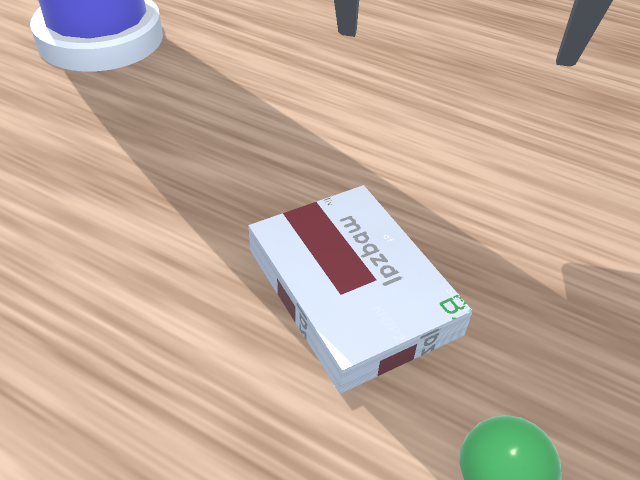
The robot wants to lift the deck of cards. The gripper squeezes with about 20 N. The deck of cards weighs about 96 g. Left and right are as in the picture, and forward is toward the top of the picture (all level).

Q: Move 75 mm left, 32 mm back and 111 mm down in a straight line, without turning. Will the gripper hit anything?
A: Yes.
